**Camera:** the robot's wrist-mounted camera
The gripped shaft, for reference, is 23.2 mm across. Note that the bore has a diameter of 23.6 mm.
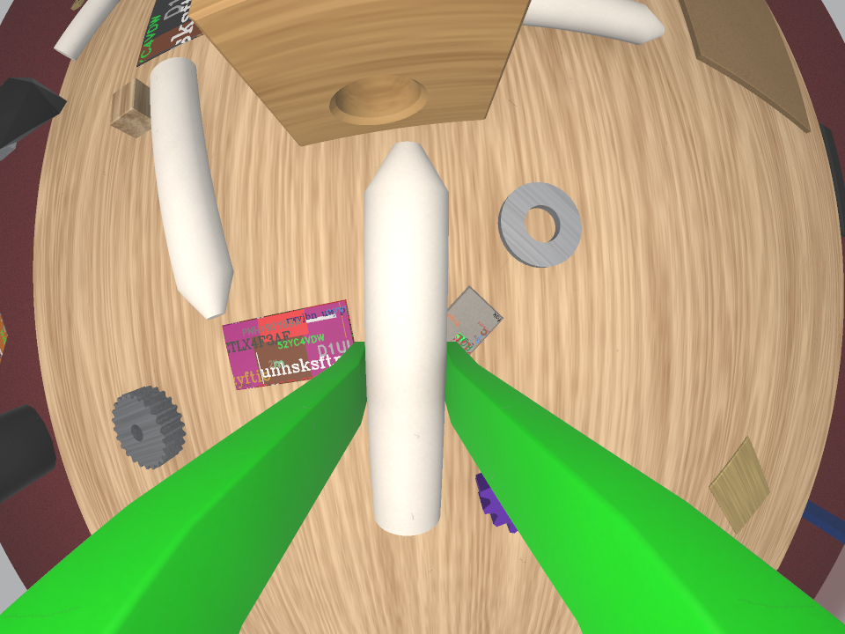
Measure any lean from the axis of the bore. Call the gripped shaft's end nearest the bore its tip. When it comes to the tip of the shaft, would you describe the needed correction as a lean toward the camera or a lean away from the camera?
Away
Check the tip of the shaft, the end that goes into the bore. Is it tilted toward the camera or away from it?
Toward the camera
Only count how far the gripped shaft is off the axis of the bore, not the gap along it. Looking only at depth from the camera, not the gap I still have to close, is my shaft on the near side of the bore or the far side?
It's on the far side.
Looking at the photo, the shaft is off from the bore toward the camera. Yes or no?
No
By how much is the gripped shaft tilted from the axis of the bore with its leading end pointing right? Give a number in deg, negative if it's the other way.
8.5
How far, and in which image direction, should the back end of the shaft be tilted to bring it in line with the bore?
8.5° to the right
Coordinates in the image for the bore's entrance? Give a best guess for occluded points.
(378, 102)
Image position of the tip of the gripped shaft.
(407, 145)
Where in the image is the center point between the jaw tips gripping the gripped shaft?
(405, 367)
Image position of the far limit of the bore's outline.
(382, 121)
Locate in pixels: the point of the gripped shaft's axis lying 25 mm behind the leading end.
(406, 232)
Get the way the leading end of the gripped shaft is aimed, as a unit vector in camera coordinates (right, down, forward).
[0.01, -0.99, -0.17]
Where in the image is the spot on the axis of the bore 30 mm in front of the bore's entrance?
(392, 203)
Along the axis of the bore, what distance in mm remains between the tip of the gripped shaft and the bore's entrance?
12 mm
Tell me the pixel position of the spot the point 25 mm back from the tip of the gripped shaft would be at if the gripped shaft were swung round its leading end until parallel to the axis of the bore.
(419, 230)
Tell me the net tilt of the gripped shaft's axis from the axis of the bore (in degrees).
10.2
